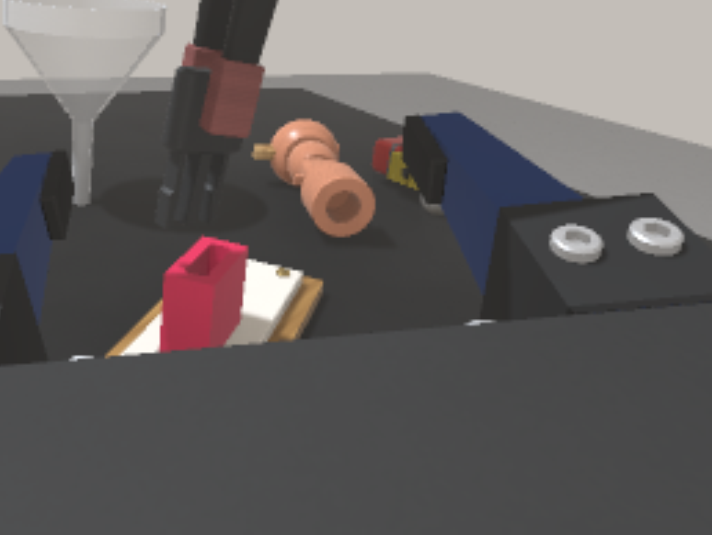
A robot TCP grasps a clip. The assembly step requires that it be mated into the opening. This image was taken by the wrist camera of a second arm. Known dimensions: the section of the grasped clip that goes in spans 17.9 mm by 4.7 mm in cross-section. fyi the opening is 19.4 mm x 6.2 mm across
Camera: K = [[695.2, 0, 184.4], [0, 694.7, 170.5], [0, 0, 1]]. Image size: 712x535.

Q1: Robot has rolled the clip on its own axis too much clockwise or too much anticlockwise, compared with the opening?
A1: clockwise
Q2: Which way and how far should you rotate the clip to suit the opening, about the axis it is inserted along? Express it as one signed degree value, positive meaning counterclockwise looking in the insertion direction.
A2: +27°
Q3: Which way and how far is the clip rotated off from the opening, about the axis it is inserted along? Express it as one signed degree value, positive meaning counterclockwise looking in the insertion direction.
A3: -27°
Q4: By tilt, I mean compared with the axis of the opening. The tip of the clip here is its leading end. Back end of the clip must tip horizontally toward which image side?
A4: Left
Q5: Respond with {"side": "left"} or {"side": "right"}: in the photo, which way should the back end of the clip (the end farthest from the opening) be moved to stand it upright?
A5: {"side": "left"}
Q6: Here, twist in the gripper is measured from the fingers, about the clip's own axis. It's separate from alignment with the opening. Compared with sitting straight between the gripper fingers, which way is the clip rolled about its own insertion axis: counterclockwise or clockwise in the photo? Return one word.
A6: counterclockwise
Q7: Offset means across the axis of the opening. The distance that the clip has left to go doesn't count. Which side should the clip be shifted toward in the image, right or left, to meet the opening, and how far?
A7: Right, 6.7 mm
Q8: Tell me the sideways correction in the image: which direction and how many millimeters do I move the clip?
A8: Right, 6.7 mm
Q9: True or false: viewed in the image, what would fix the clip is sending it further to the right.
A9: True
